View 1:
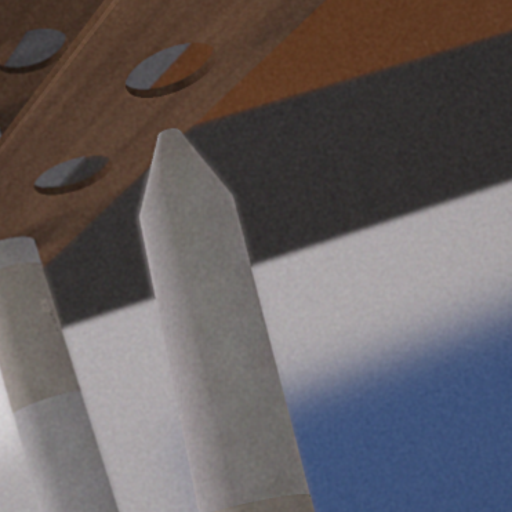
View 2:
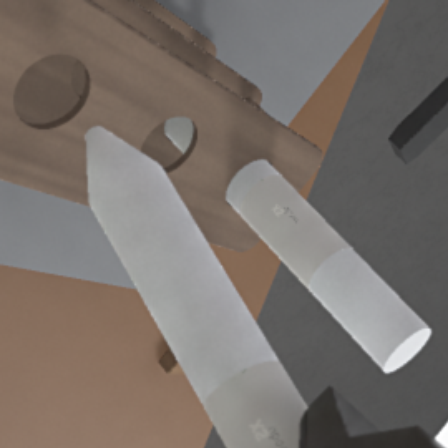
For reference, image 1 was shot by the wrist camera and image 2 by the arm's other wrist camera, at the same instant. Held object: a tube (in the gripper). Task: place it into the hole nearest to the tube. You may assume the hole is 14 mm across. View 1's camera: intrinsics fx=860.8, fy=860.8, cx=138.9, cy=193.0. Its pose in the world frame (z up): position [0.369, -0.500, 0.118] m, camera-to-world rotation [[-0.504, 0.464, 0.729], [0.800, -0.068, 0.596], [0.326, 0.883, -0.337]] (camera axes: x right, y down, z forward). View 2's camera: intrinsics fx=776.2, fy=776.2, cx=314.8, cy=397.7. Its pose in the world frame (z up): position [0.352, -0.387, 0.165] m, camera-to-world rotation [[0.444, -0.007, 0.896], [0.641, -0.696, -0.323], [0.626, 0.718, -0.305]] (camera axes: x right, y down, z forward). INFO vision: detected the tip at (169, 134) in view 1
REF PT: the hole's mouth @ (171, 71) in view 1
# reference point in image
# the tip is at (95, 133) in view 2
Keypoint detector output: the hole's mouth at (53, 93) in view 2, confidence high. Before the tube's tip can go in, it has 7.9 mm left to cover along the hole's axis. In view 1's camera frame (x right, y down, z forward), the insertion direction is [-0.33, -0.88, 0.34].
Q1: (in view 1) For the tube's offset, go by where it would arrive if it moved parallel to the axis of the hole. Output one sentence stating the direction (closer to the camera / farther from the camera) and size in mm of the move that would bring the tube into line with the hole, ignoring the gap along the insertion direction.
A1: Move it 3 mm closer to the camera.

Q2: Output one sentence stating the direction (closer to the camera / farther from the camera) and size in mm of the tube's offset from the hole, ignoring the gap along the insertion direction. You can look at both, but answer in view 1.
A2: The tube is 3 mm farther from the camera.

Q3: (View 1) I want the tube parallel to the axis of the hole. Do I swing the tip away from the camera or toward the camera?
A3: Toward

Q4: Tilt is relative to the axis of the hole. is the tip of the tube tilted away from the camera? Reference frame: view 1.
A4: yes
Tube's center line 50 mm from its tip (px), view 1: (251, 493)
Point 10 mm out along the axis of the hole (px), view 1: (195, 131)
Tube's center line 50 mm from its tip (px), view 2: (238, 377)
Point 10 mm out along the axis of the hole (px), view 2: (85, 130)
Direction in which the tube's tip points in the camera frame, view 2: [-0.51, -0.83, 0.24]
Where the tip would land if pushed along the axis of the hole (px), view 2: (70, 105)
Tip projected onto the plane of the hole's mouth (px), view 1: (151, 88)
